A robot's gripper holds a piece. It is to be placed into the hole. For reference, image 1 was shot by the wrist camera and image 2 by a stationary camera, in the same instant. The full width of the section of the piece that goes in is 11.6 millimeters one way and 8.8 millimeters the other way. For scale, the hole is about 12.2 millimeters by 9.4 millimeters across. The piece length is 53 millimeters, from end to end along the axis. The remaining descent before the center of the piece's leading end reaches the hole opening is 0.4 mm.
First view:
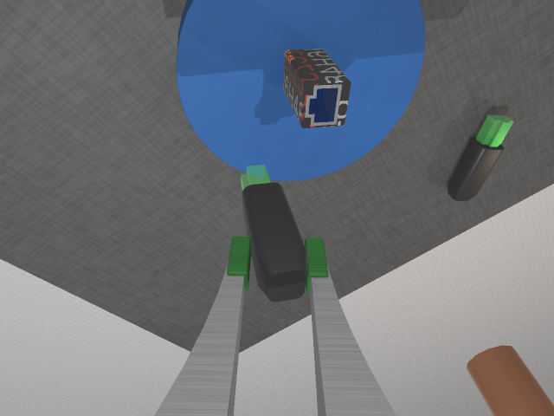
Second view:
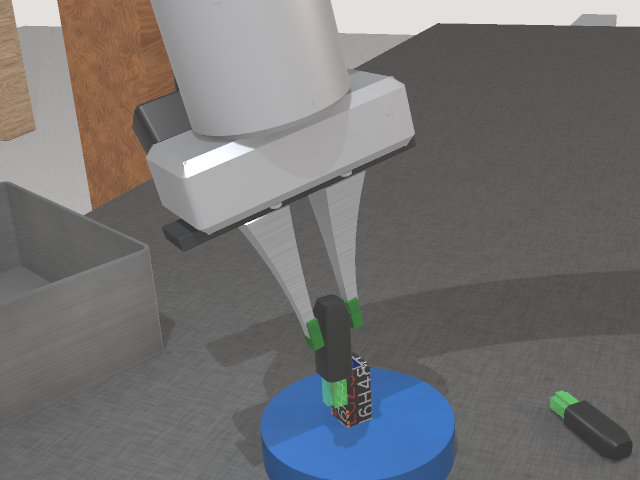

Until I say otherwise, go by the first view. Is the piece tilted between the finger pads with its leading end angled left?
yes
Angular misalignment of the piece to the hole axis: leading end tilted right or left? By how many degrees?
2° left
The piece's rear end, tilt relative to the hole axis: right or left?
right
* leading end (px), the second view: [335, 401]
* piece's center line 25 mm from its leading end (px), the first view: [267, 220]
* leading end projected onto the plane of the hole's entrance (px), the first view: [255, 177]
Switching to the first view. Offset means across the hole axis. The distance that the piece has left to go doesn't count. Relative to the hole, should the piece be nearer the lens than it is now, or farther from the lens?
Nearer
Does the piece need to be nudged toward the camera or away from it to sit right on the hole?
Toward it
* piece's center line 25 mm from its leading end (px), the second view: [333, 354]
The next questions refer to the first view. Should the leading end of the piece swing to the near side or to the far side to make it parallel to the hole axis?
near side
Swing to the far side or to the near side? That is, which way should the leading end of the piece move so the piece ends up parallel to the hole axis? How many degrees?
2° to the near side
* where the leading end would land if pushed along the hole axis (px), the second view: [335, 402]
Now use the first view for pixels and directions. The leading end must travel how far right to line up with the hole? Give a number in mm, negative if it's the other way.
32.5
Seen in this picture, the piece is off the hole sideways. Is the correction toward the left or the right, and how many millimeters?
Toward the right, 32.5 mm
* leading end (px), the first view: [255, 178]
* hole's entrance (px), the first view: [325, 105]
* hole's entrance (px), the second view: [349, 362]
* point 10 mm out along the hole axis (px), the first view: [334, 119]
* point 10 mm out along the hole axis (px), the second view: [348, 345]
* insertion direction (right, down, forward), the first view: [-0.18, -0.64, 0.75]
